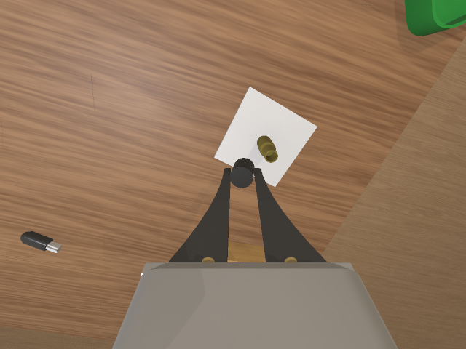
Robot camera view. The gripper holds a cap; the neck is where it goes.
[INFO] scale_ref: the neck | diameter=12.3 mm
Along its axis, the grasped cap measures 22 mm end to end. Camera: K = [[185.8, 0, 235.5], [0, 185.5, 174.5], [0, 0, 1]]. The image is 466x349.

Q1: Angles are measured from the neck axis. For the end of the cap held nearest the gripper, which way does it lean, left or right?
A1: left

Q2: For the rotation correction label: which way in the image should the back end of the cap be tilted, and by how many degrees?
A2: Right, 7.8°

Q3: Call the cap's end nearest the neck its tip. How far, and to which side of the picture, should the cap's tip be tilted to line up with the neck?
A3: 7.8° to the left

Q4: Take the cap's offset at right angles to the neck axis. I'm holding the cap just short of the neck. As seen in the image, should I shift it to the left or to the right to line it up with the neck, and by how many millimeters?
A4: To the right, 26 mm

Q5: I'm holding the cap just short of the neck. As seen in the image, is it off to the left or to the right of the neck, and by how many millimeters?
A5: To the left, 26 mm
